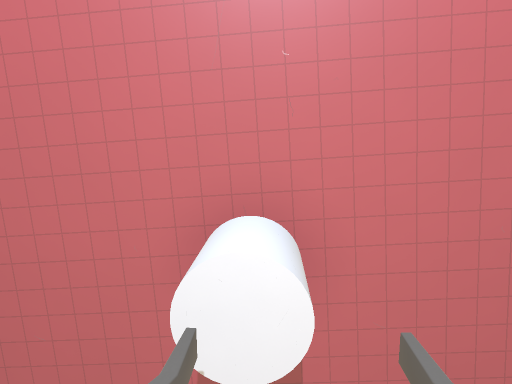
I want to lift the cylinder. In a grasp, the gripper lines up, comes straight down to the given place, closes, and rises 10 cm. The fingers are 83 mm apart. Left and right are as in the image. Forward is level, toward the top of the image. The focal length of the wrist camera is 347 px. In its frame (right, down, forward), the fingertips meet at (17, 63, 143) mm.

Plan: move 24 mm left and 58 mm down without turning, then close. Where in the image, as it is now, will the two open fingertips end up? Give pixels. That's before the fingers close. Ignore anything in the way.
(177, 284) and (320, 287)

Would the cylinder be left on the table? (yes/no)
no
